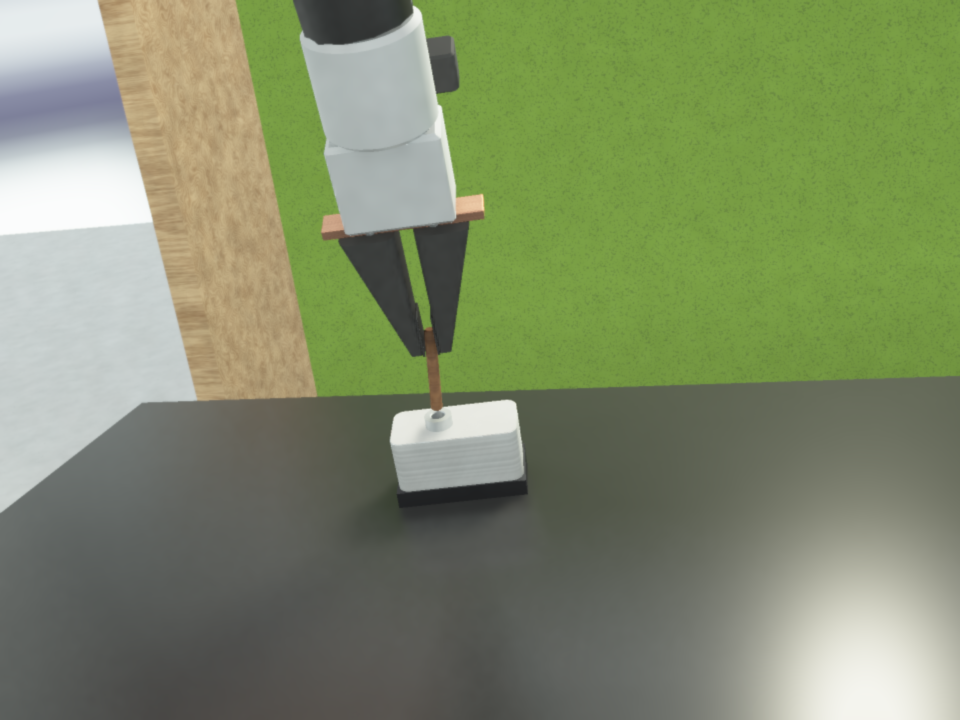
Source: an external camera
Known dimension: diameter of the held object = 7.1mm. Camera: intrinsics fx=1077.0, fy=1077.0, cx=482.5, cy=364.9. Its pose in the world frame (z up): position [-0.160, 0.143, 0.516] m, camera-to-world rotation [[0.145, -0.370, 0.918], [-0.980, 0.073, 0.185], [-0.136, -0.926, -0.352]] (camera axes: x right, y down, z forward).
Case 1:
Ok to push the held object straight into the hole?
Not yet. Swing the held object's back end 5° left and 3° toward the camera, pivoting on its leading end. Then slide it straight in.
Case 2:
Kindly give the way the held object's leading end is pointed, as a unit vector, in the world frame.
[0.05, 0.08, -1.00]
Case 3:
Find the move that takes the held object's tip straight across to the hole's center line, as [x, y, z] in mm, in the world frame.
[-0.1, 0.2, 0.0]
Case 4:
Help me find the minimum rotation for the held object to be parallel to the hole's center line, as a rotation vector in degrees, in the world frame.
[-4, -4, -1]
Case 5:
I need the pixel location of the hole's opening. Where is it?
(437,414)
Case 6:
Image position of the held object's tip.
(436,409)
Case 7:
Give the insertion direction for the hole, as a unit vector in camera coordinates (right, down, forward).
[0.14, 0.87, 0.47]
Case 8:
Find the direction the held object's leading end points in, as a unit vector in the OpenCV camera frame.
[0.06, 0.91, 0.41]
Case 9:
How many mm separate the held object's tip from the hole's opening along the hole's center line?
4.1 mm
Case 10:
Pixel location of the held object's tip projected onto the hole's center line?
(436,409)
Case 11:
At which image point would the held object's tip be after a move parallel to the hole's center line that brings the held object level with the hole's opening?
(438,414)
